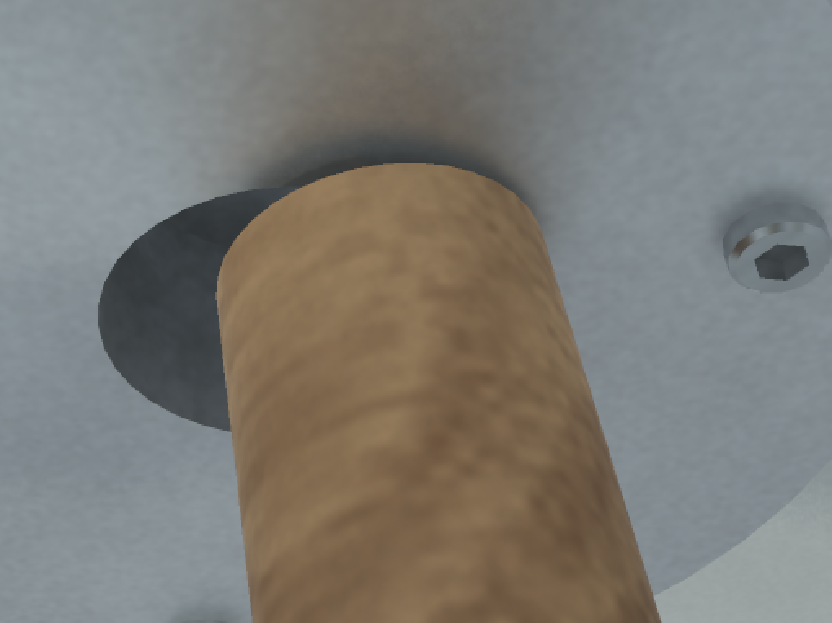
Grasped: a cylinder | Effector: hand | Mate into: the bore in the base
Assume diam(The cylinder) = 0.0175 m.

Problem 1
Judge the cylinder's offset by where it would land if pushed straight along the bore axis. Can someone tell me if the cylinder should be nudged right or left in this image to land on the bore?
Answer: It should be nudged left.
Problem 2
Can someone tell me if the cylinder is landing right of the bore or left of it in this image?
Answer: It's landing right of it.
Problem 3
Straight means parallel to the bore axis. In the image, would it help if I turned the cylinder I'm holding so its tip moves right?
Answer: Yes
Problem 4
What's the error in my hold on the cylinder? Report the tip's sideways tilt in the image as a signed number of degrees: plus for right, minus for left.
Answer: -5°
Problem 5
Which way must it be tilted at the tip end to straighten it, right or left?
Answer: right
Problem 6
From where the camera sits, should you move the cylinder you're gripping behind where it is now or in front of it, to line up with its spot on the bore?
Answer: Behind
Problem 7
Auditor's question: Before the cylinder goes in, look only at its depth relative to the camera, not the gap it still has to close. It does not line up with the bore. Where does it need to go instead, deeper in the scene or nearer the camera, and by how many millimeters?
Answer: Deeper in the scene, 4 mm
